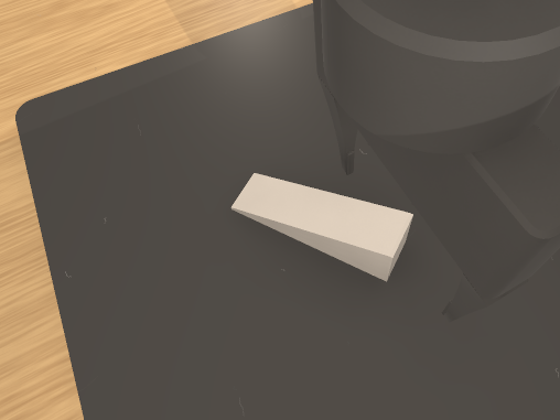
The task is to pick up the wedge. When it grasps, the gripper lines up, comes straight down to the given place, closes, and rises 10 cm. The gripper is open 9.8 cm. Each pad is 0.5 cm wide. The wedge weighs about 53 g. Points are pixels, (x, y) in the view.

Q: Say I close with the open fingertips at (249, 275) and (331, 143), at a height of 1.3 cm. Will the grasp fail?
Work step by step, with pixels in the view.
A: Way in: clear.
The fingers overlap it by 0.3 cm from their tips.
Width at the pads: 2.6 cm
Once gripped, the pads press on it head-on.
Weight: about 53 g
Center of mass: (338, 226), 3.1 cm horizontally from the middle of where it's gripped
The pads can hold that.
Answer: No
